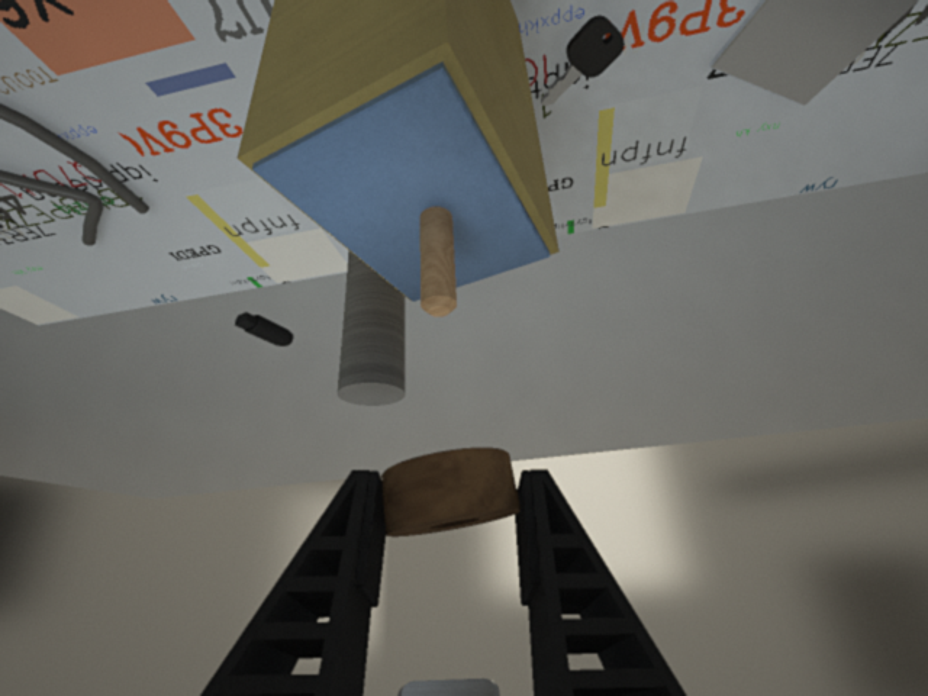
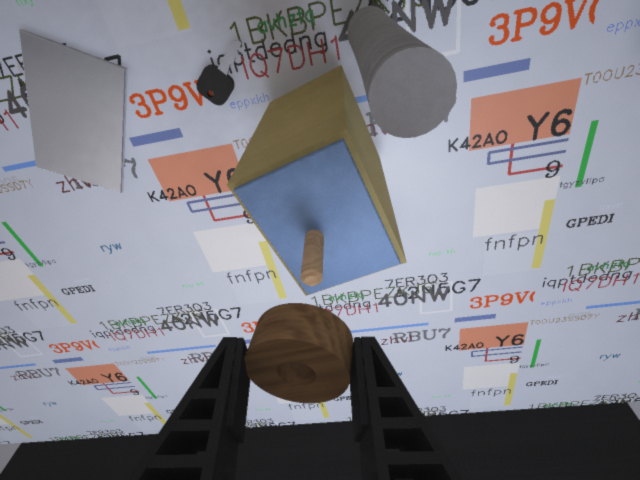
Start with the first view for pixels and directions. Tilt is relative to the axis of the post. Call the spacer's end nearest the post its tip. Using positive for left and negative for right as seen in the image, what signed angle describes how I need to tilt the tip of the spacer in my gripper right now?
-6°
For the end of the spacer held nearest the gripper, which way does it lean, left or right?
right
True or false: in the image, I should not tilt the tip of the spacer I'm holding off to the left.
True
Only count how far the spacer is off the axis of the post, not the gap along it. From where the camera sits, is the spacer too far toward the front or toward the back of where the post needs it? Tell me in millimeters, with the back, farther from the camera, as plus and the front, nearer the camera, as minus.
+8.4 mm
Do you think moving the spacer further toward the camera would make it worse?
No
